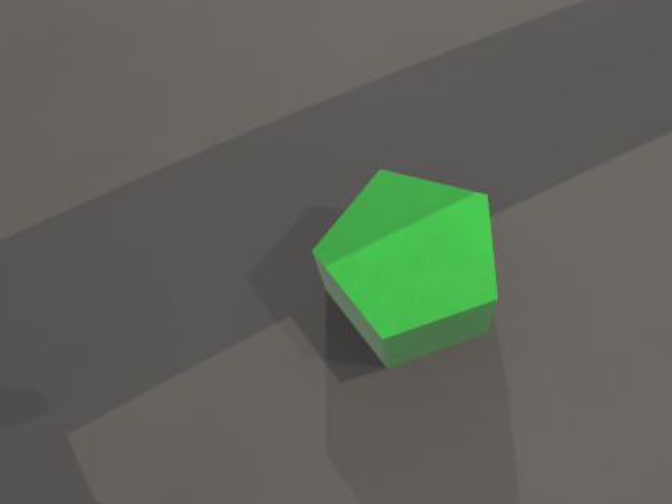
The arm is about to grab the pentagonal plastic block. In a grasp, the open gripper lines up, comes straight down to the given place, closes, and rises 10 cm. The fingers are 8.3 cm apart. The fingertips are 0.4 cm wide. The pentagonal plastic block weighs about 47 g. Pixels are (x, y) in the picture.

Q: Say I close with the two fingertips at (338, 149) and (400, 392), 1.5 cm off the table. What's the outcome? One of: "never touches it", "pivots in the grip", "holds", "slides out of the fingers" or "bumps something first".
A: holds
